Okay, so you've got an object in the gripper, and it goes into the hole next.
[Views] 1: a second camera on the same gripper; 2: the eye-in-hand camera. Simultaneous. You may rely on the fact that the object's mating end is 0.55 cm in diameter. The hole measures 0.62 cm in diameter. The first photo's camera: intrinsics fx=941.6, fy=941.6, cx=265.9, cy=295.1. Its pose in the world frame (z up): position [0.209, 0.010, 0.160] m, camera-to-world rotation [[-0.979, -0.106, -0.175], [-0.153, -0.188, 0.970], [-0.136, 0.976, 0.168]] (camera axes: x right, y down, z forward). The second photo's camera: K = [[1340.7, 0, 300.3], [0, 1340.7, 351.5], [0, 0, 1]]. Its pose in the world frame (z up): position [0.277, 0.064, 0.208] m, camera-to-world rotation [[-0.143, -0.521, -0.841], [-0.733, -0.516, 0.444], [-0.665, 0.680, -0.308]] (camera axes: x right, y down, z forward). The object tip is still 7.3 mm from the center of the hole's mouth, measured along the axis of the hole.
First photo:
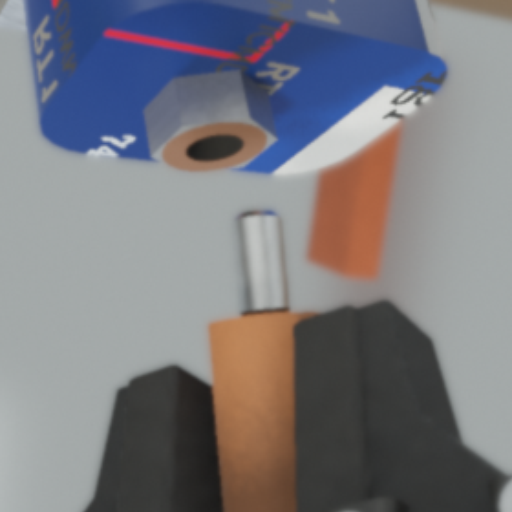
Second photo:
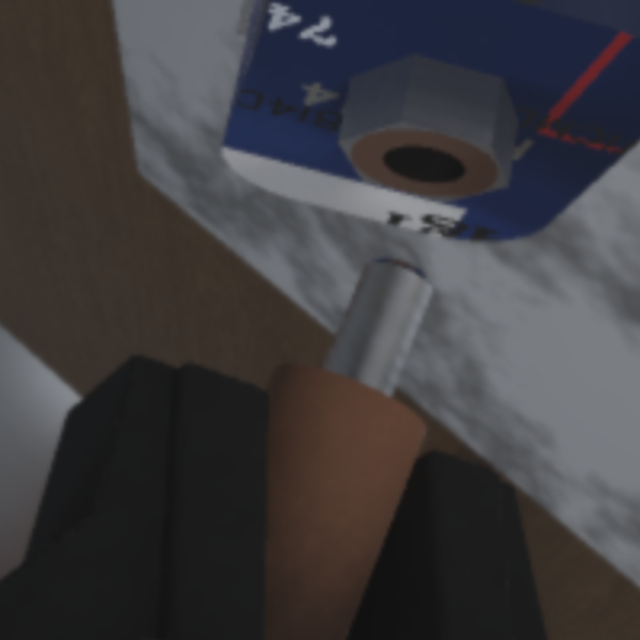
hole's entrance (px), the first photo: (214, 148)
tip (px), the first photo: (255, 213)
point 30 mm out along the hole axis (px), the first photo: (267, 432)
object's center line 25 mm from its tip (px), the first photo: (279, 457)
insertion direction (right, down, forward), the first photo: [-0.18, -0.94, 0.28]
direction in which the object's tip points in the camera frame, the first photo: [-0.10, -0.99, 0.10]
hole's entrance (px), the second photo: (424, 164)
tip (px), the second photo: (402, 270)
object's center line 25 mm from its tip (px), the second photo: (276, 579)
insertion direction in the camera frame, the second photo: [0.19, -0.94, 0.28]
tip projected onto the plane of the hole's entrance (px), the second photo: (418, 182)
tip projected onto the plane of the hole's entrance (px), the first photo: (243, 149)

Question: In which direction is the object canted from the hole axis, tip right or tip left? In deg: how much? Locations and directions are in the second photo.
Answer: right, 11 deg

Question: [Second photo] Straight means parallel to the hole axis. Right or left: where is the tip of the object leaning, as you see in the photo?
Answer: right

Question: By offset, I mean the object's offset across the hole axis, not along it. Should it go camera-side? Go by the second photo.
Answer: Yes.

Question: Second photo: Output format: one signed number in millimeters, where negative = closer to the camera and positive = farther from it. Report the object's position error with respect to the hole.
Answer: 3.3
